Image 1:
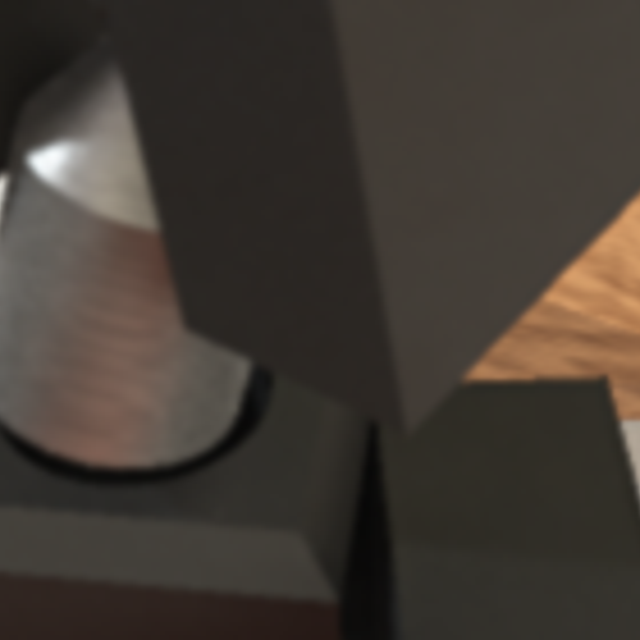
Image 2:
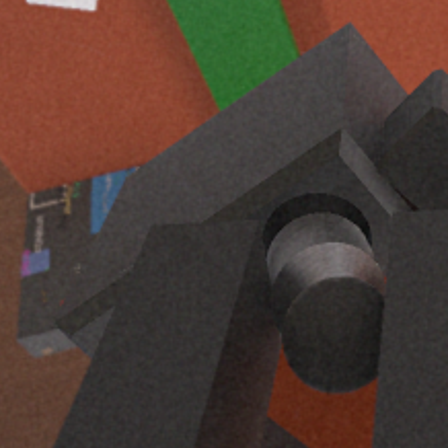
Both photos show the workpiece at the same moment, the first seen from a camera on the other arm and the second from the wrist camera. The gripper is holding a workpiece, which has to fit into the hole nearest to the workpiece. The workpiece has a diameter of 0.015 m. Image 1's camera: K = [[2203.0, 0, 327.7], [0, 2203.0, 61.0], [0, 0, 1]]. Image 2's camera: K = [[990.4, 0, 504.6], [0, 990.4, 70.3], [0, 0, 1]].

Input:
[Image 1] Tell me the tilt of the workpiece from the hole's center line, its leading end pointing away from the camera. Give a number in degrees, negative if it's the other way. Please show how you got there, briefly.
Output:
If it were straight, the workpiece would be seen about 49° from end-on
It's seen about 52° from end-on
Its rear end leans 52 - 49 = 3° away from the camera, so its leading end points towards the camera
Answer: -3

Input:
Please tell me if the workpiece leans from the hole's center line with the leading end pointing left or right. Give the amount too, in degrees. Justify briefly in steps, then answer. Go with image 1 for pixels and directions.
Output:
Leading end at [102, 380]
10 mm back along its center line: [141, 232]
If it were straight, that would be at [87, 236]
The difference has a component of 53.5 px right
At about 19.24 px/mm, that's 53.5 / 19.24 = 2.8 mm
Its rear end leans asin(2.8 / 10) = 16° that way, so its leading end points left
Answer: Left, 16 degrees

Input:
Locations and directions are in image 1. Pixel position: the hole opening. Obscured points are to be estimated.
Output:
[133, 386]

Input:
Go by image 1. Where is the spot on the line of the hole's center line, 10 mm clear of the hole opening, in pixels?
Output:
[120, 245]

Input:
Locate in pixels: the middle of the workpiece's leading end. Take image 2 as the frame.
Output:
[318, 262]

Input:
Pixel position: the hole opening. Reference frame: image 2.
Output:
[317, 240]

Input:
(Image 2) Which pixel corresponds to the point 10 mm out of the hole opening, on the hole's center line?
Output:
[313, 279]

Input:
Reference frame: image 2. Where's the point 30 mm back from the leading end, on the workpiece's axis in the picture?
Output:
[342, 342]

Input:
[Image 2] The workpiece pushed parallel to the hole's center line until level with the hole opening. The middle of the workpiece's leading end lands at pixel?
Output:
[319, 254]

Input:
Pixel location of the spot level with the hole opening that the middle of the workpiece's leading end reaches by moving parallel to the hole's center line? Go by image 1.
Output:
[105, 409]
